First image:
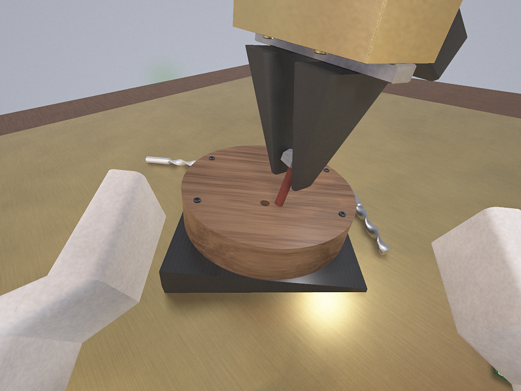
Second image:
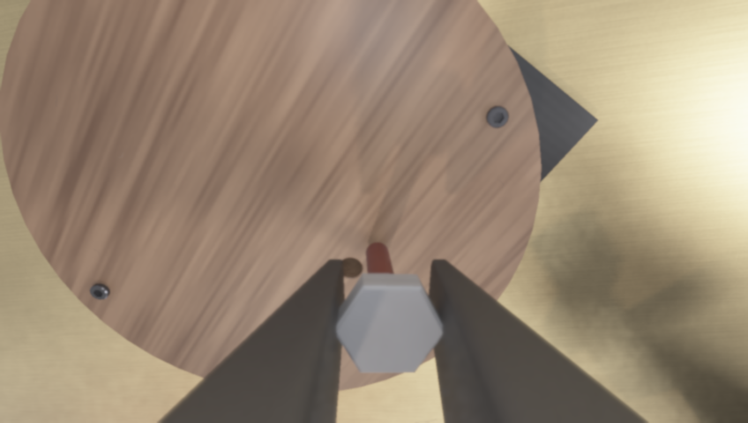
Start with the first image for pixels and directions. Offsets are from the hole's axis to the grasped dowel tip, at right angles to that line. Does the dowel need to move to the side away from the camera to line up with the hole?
Yes
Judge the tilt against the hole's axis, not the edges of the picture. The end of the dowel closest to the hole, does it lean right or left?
It leans left.
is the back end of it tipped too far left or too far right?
right
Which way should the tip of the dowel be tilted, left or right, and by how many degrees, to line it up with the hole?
Right, 10 degrees
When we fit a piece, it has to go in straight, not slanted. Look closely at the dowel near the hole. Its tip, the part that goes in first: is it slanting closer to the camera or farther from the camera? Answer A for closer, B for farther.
A
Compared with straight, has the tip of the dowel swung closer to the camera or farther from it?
closer
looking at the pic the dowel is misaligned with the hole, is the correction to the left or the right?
to the left
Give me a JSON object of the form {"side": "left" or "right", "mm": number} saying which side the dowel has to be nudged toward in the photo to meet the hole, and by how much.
{"side": "left", "mm": 8.8}
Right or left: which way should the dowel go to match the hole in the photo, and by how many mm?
Left, 8.8 mm
